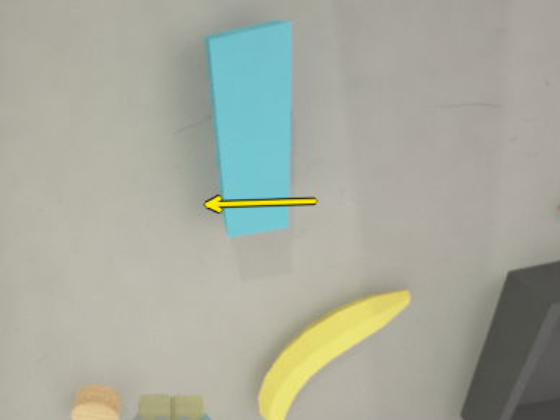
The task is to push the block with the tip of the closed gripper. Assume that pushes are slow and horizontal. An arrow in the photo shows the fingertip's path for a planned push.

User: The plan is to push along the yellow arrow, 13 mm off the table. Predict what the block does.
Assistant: It slides, and turns clockwise by about 55° (seen from above).
